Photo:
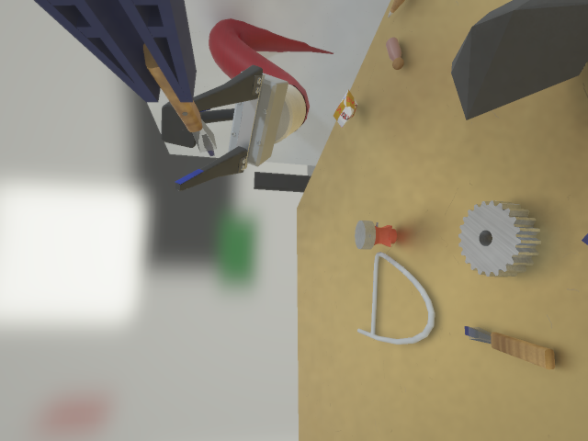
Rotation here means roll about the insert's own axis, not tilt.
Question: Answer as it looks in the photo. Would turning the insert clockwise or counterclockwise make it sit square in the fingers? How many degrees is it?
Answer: clockwise, 15.1 deg
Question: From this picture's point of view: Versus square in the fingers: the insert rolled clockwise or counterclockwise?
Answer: counterclockwise
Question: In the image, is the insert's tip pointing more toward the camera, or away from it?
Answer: away
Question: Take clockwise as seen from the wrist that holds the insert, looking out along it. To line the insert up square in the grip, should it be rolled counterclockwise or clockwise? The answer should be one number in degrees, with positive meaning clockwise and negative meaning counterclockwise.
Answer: +15.1
